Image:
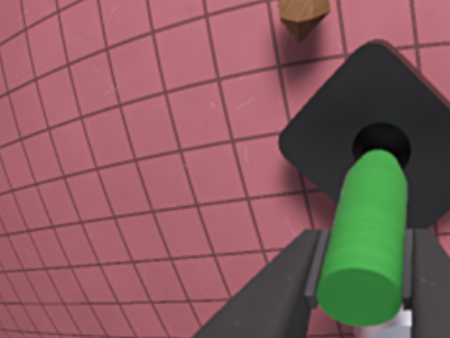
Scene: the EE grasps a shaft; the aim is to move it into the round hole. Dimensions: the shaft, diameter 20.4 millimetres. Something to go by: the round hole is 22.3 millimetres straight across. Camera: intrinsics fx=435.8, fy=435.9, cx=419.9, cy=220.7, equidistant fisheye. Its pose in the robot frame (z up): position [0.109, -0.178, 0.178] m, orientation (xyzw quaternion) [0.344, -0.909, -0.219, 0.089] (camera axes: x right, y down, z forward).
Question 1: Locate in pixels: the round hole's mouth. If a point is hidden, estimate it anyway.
(381, 150)

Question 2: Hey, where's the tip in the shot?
(378, 168)

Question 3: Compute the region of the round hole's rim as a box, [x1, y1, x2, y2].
[352, 122, 410, 177]

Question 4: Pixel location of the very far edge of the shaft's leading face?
(374, 184)

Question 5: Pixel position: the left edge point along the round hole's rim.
(352, 144)

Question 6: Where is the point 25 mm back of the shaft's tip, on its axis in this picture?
(371, 210)

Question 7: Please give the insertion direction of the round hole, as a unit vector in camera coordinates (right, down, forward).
[-0.01, -0.46, 0.89]

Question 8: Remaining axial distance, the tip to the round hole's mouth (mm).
16 mm

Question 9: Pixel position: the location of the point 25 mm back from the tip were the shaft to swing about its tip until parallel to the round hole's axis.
(372, 198)

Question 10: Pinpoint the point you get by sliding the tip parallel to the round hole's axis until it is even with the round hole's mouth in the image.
(381, 153)

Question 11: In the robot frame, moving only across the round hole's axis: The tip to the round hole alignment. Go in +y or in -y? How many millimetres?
1 mm -y

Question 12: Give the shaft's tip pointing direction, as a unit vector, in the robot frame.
[0.11, -0.14, -0.99]

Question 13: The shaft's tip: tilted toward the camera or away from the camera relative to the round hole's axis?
toward

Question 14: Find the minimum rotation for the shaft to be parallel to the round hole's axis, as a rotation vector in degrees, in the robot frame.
[8, 6, 0]

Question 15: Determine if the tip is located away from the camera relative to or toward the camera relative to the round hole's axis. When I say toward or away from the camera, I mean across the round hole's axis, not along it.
away

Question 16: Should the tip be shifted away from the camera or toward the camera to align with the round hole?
toward
